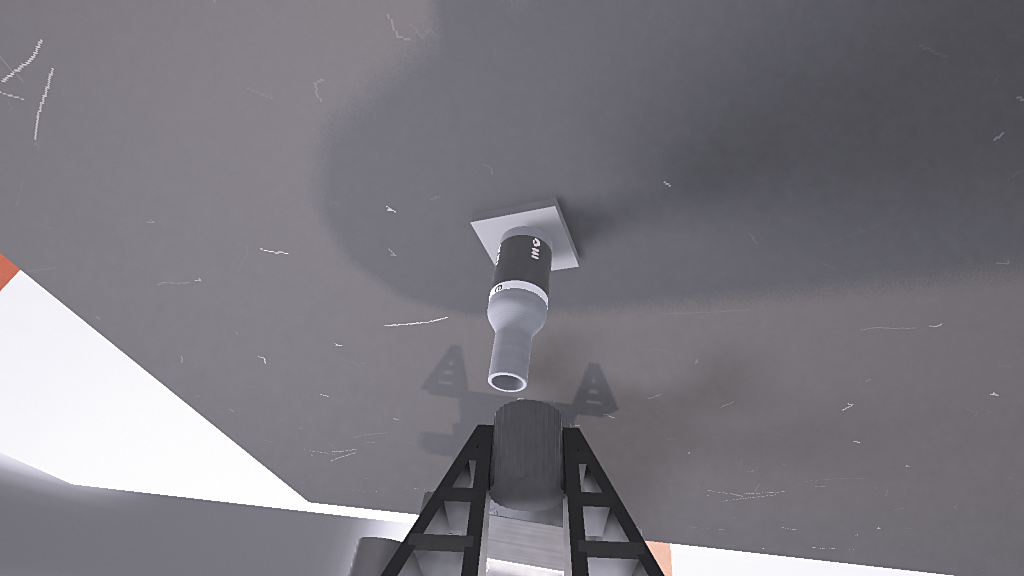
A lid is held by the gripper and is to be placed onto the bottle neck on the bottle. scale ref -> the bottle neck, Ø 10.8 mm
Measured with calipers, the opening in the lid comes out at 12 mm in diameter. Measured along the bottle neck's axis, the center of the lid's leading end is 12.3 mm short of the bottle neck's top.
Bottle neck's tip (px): (507, 382)
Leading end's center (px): (528, 419)
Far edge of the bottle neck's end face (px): (506, 391)
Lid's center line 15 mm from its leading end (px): (526, 476)
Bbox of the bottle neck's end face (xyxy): [487, 373, 526, 392]
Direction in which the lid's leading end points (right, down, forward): [0.04, -0.68, 0.73]
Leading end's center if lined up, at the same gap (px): (501, 425)
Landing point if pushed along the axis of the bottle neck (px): (532, 375)
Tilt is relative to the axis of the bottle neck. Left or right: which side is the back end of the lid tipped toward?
Right
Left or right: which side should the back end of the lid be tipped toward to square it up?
Left
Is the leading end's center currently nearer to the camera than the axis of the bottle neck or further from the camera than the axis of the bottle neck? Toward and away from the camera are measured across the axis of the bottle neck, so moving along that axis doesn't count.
Nearer
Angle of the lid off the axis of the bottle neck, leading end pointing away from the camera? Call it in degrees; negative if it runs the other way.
9
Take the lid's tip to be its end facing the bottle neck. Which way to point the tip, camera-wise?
Toward the camera.
